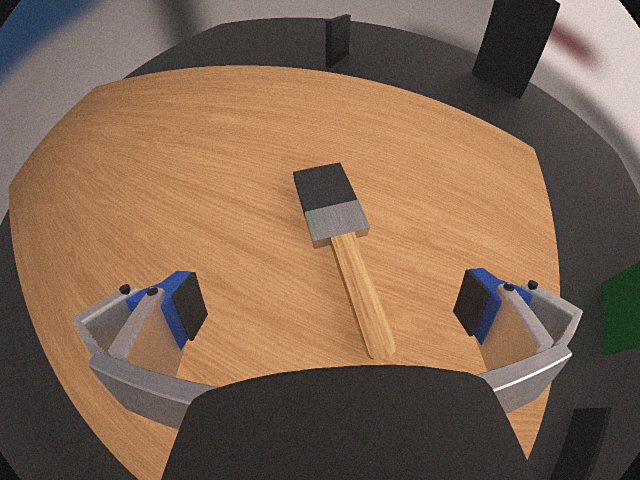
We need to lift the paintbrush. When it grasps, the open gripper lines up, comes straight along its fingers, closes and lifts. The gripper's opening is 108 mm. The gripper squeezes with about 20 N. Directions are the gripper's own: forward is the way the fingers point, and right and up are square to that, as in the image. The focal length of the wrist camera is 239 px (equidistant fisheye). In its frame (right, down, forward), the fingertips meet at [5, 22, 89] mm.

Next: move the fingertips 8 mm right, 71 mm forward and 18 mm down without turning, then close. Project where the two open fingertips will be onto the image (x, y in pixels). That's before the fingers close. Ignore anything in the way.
[261, 257] and [414, 255]

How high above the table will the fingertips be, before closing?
13 mm

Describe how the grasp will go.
It's held firmly, and lifts cleanly.

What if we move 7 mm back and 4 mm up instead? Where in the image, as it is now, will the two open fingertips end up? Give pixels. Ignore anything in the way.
[192, 296] and [469, 292]

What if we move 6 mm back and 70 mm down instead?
[235, 396] and [423, 393]

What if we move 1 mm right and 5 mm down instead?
[206, 304] and [456, 301]
